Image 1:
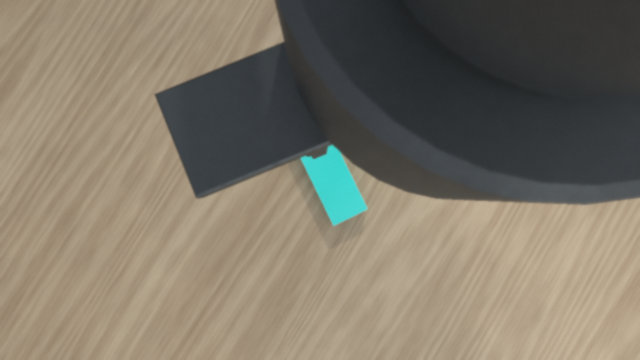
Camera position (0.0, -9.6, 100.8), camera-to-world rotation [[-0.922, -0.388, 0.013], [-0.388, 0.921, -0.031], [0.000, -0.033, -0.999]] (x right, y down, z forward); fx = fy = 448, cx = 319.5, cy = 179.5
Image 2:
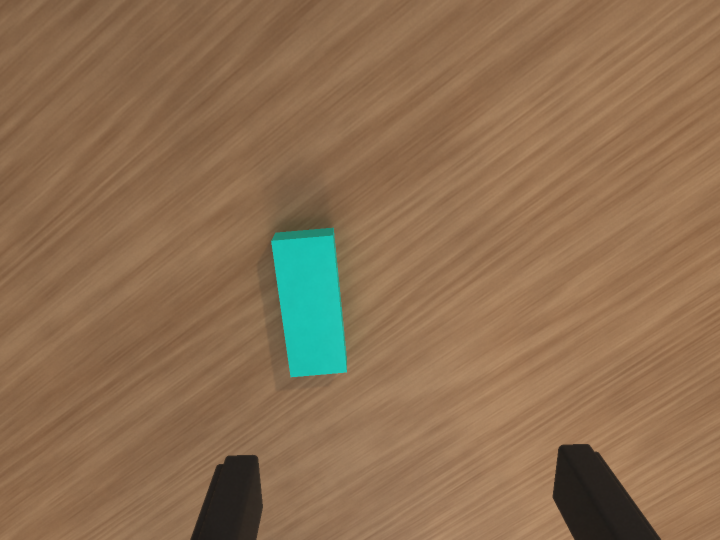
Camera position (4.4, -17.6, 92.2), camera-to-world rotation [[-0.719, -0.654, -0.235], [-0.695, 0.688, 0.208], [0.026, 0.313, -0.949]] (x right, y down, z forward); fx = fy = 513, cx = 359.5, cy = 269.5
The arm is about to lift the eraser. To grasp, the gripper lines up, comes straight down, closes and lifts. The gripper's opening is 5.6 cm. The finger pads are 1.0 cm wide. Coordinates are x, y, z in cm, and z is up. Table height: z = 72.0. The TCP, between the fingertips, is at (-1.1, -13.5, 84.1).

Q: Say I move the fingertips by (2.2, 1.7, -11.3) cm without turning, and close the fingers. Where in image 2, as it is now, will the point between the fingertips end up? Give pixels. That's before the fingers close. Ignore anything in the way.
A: (306, 271)

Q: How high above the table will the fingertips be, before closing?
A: 0.8 cm

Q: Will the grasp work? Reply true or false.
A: true

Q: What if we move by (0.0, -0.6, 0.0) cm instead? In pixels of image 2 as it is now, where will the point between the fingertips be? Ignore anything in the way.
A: (430, 456)

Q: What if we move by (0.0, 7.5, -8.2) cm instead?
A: (239, 445)
